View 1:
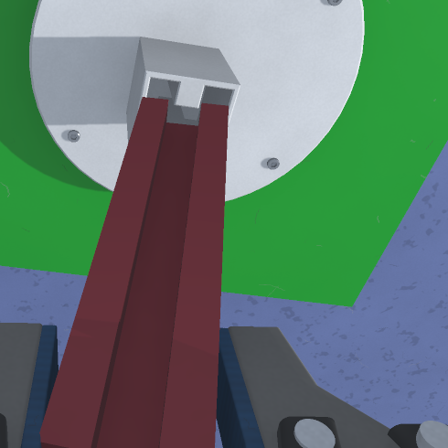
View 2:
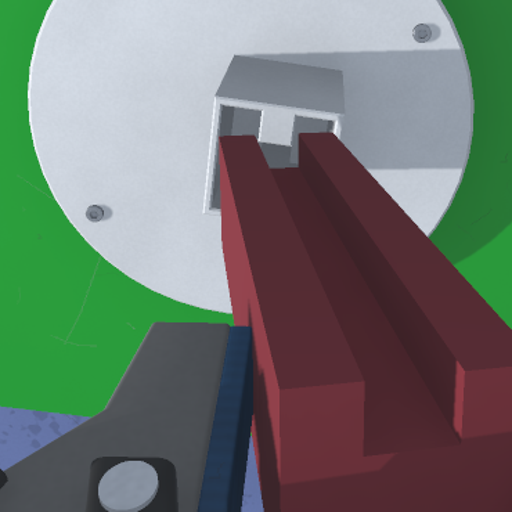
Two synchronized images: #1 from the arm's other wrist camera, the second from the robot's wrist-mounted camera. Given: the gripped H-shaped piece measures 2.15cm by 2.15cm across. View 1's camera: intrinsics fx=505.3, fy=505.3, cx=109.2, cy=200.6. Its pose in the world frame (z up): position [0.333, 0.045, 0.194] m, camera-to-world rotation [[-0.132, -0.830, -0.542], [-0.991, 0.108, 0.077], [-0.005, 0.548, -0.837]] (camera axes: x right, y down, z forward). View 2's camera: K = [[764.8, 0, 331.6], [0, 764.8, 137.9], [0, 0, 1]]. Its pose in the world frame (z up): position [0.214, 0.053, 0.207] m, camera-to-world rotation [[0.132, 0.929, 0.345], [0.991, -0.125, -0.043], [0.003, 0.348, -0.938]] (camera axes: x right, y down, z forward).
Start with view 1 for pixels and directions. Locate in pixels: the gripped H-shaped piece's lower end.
(180, 137)

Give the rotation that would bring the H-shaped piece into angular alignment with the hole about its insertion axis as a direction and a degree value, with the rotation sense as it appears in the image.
clockwise 7 deg

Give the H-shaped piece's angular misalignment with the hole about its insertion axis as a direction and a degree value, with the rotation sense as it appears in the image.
anticlockwise 7 deg

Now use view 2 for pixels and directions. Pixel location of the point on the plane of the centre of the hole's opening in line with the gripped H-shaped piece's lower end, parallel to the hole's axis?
(280, 168)

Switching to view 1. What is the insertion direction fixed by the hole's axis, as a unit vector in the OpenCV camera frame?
[0.01, -0.55, 0.84]

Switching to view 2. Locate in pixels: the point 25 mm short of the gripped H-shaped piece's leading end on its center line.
(296, 233)

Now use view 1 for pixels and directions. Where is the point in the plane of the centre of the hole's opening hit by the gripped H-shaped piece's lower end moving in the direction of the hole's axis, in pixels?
(176, 121)

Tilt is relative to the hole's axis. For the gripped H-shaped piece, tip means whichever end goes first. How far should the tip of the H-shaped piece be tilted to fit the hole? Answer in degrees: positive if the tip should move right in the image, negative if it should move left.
-13°

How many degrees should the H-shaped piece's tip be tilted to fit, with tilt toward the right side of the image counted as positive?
-13°

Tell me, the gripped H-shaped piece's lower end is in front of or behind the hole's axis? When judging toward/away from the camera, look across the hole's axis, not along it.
In front

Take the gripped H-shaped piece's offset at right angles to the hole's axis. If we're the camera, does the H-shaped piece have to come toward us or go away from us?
away from us

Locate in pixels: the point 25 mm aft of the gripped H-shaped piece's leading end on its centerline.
(170, 197)

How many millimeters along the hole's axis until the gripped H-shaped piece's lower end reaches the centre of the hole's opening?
10.2 mm

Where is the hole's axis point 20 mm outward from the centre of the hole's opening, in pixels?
(191, 156)

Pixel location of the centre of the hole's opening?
(182, 122)

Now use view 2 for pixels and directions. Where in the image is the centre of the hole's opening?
(272, 166)

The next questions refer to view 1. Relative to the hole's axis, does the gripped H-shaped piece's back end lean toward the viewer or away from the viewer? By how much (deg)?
4 degrees away

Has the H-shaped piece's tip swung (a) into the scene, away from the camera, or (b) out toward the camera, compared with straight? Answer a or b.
b

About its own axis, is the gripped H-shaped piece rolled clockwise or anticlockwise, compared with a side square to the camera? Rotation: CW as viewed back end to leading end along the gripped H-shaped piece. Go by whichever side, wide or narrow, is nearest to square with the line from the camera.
Anticlockwise

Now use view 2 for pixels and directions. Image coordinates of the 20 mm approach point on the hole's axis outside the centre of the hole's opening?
(264, 208)

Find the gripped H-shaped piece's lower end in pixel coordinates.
(277, 188)
